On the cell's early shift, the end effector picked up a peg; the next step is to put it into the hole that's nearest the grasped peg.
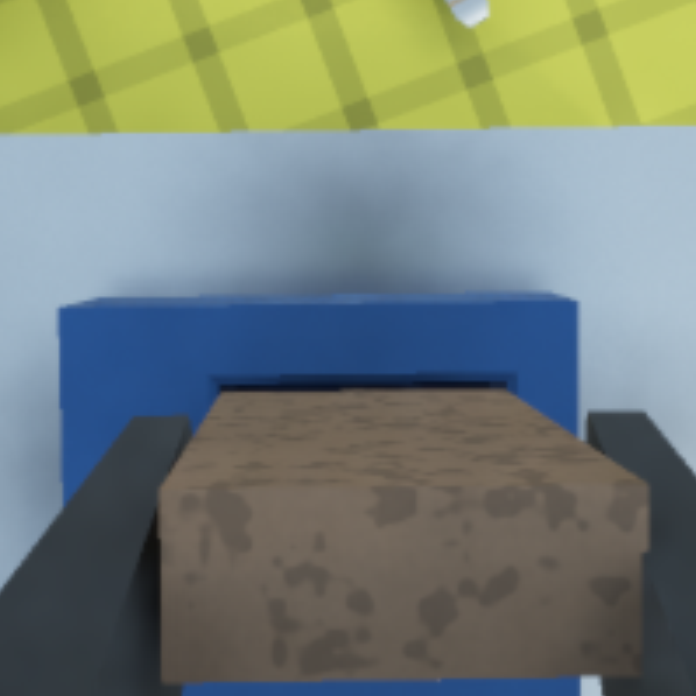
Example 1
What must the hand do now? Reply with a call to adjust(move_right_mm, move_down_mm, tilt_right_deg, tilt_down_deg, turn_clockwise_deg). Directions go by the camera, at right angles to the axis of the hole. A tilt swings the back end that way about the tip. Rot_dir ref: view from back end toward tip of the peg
adjust(-0.1, 0.0, -2, 1, 0)
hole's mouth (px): (363,444)
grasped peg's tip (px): (364,446)
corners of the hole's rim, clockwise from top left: (217,385), (508,381), (508,502), (219,506)
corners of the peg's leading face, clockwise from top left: (221,391), (505,389), (505,501), (222,504)
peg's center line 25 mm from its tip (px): (374,481)
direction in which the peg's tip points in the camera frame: [-0.03, -0.04, 1.00]
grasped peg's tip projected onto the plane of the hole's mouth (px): (364,443)
